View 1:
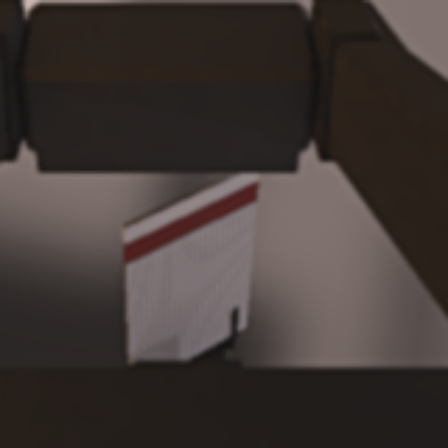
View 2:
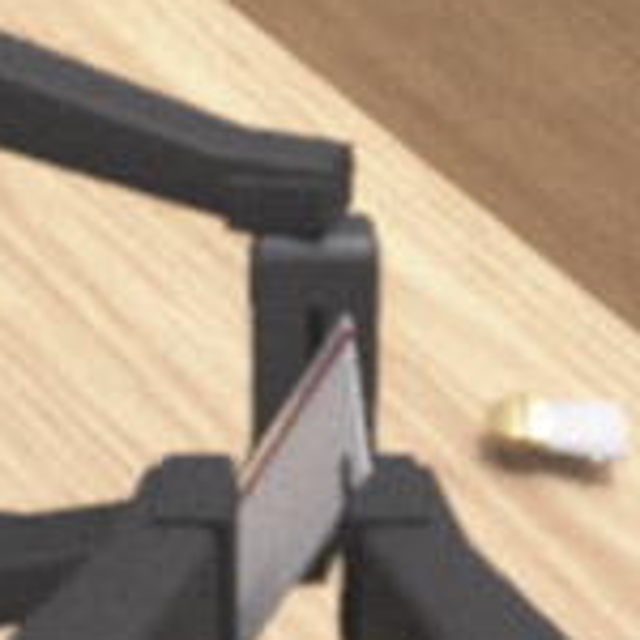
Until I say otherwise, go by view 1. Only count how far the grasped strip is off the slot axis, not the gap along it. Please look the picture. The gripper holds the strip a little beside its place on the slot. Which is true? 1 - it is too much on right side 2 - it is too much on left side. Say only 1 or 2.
1
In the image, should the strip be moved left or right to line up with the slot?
Left
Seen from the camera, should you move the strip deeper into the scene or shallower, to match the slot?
Deeper
